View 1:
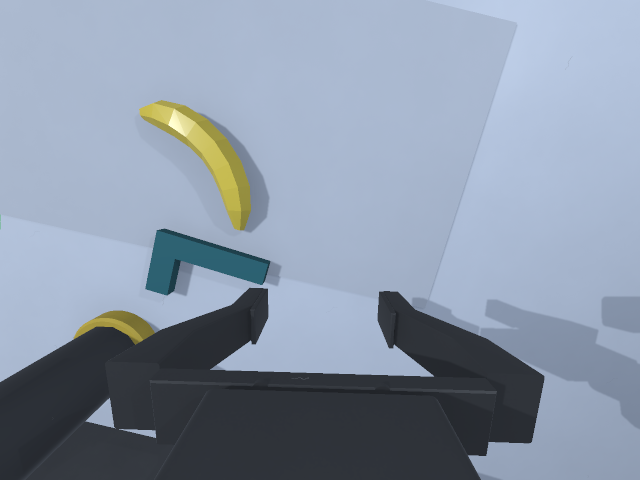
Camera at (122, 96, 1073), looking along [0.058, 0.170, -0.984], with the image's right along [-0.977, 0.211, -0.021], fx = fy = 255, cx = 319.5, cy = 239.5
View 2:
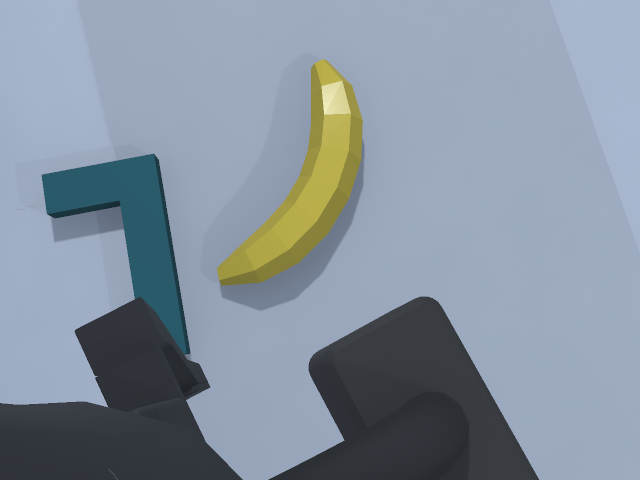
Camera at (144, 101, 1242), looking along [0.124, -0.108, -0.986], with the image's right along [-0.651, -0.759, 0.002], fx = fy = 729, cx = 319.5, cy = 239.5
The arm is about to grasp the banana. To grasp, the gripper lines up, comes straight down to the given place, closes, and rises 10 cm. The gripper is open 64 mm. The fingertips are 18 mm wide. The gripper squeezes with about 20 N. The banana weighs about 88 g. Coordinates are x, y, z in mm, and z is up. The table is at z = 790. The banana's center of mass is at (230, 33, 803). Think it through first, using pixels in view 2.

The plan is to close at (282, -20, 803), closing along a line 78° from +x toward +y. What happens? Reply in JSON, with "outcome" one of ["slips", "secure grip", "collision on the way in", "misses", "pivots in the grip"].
Open fingertips: (277, 90) and (366, 45)
Their height above the table: 13 mm
Way in: clear.
The fingers overlap it by 6 mm from their tips.
They meet a corner or a slope.
That's too steep for friction to hold.
Answer: {"outcome": "slips"}
